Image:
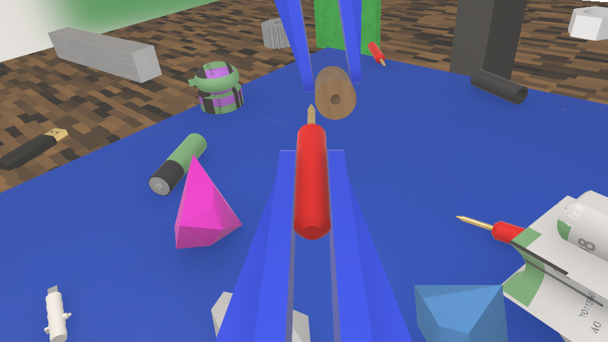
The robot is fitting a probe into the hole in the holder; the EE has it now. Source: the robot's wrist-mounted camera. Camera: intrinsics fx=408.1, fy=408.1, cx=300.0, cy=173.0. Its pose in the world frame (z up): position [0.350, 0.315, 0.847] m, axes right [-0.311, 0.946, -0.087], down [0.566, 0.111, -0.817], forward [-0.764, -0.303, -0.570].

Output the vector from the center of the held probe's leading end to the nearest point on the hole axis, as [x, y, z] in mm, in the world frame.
[-2.3, 8.5, -1.6]
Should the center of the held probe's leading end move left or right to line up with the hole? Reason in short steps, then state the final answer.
Tip at x=311, y=104, hole at x=335, y=99
Gap along the axis ≈ 12.5 mm
Pushed straight in, it lands at x=311, y=97
Its miss has a component of 23.9 px left
Scale that way ≈ 2.68 px/mm
Offset = 23.9 / 2.68 = 8.9 mm
Answer: Right
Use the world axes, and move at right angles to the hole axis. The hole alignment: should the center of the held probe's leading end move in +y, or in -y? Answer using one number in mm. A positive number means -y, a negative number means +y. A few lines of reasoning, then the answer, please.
Move right ≈ 8.9 mm, along [-0.28, 0.96, -0.08]
Move down in the image ≈ 0.9 mm, along [0.24, -0.01, -0.97]
y: 8.9 × 0.96 + 0.9 × -0.01 = 8.5 mm
Answer: -8.5
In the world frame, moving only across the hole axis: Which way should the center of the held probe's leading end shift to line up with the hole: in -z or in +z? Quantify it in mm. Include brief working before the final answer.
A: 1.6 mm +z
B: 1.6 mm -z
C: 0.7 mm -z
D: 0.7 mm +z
Move right ≈ 8.9 mm, along [-0.28, 0.96, -0.08]
Move down in the image ≈ 0.9 mm, along [0.24, -0.01, -0.97]
z: 8.9 × -0.08 + 0.9 × -0.97 = -1.6 mm
Answer: B
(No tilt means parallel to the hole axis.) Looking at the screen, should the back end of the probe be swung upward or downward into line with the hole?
upward
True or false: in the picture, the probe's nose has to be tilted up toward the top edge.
False
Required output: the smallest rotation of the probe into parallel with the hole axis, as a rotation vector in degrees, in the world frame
[5, -17, 0]
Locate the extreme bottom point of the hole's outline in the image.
x=335, y=104
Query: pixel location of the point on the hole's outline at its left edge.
x=330, y=99
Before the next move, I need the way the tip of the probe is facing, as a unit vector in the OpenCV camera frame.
[0.02, -0.64, 0.77]
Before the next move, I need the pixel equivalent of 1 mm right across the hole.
2.7
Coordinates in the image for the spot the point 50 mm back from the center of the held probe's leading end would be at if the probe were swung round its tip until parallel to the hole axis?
x=308, y=151
